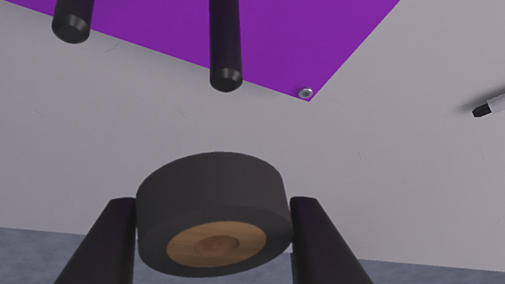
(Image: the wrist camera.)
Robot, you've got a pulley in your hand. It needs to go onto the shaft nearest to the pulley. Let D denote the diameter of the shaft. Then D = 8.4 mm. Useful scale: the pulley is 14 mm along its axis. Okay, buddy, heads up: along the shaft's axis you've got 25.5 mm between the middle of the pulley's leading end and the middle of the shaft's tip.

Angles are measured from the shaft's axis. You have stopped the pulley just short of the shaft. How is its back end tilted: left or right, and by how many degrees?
Right, 6°

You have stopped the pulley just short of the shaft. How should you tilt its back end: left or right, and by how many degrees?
Left, 6°

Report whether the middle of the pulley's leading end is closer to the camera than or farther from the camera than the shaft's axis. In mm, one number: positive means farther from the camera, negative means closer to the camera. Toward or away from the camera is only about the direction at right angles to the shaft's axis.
10.8

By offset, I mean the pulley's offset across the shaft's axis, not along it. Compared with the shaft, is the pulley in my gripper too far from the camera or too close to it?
It's too far from the camera.

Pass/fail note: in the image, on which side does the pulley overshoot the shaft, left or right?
Left

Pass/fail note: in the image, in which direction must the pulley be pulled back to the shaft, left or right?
Right

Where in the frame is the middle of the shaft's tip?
(226, 85)

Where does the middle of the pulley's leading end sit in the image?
(209, 194)

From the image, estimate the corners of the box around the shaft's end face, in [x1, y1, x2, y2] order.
[215, 77, 236, 92]

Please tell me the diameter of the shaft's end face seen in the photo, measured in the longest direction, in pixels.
21 px

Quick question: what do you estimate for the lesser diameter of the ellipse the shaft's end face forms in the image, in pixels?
15 px

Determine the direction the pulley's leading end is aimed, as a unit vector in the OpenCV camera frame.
[-0.13, -0.86, 0.49]

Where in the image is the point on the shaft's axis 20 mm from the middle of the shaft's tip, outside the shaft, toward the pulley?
(228, 149)

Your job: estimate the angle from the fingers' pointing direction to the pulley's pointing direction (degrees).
7 deg

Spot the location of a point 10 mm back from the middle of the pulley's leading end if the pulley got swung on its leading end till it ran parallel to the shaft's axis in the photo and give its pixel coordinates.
(210, 229)

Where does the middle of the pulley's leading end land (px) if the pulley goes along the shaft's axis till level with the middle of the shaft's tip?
(209, 113)

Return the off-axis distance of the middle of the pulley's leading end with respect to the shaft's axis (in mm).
11.7 mm
